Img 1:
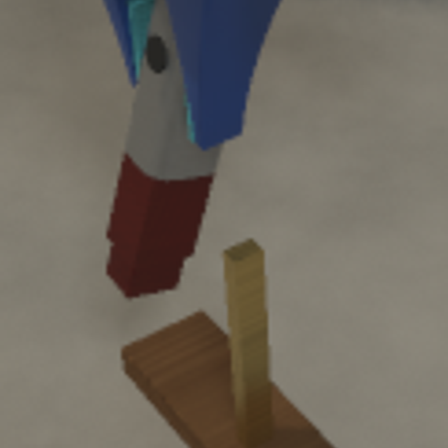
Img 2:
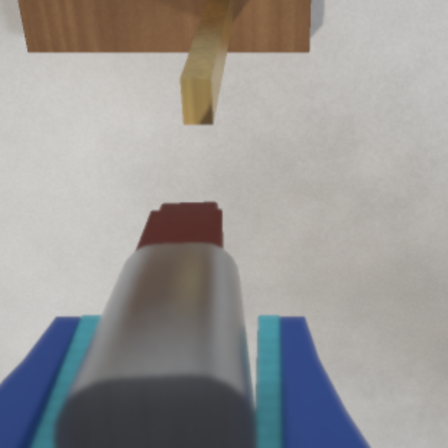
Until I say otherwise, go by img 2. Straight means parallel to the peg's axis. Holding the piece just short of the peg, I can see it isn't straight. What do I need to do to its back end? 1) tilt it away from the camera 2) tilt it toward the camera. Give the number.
1
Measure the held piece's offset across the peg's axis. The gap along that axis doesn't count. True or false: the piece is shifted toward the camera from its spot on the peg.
False
